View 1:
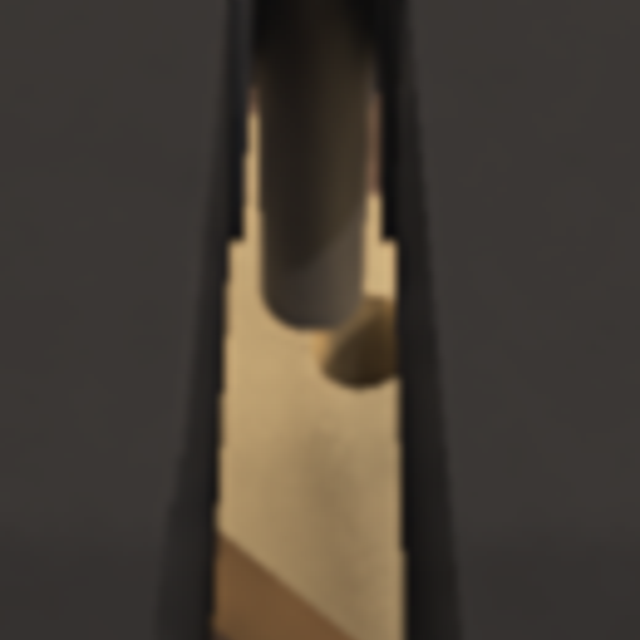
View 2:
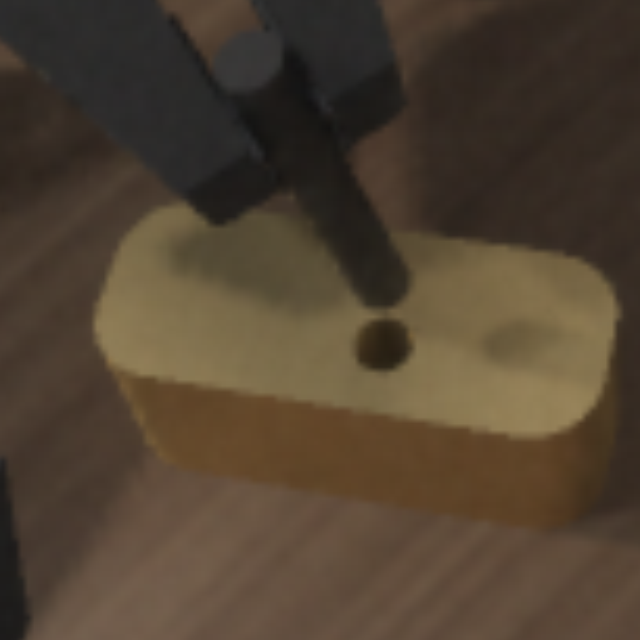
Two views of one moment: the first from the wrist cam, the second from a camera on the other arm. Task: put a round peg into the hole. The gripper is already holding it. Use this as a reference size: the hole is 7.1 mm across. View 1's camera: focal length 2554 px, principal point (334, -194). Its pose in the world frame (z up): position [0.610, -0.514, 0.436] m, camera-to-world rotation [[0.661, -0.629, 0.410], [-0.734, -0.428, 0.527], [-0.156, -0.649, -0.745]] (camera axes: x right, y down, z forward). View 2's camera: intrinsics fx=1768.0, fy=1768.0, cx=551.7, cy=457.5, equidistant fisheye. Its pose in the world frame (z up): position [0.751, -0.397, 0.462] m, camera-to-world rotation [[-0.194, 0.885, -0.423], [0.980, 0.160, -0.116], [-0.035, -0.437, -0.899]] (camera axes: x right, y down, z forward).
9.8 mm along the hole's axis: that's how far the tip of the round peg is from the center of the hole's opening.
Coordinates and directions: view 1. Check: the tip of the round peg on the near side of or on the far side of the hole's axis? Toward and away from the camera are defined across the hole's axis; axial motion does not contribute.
Near side

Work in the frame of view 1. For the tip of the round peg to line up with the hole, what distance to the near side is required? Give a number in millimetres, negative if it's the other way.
-0.8

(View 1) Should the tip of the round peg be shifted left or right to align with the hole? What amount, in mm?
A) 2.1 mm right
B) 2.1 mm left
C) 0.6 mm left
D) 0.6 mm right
A

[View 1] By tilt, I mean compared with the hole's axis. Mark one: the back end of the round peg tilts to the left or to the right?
right

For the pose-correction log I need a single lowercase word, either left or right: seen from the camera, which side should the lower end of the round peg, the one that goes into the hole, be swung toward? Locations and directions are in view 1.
right

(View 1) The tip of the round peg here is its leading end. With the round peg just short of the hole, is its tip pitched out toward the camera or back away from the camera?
Back away from the camera

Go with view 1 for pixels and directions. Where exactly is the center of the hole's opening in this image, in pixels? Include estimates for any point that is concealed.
(364, 341)

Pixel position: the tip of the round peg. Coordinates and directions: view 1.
(312, 285)

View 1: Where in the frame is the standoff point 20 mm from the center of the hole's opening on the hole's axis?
(315, 177)

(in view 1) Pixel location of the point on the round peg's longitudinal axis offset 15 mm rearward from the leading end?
(313, 154)

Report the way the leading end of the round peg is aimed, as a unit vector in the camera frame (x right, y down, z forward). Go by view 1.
[-0.01, 0.65, 0.76]

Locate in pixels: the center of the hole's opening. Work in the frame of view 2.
(383, 344)

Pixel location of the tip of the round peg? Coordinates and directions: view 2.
(382, 283)

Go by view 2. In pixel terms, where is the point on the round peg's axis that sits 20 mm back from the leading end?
(329, 196)

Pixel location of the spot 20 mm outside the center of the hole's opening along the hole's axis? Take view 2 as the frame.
(361, 250)

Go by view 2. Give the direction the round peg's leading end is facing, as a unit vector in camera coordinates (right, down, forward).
[0.18, 0.36, 0.92]

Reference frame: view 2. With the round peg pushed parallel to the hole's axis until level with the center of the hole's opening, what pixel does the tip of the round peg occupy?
(392, 328)

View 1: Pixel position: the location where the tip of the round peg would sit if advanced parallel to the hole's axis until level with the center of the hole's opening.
(336, 362)

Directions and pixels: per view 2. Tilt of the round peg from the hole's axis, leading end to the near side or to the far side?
Far side

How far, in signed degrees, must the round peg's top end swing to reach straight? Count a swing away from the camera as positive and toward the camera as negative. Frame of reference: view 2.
+3°
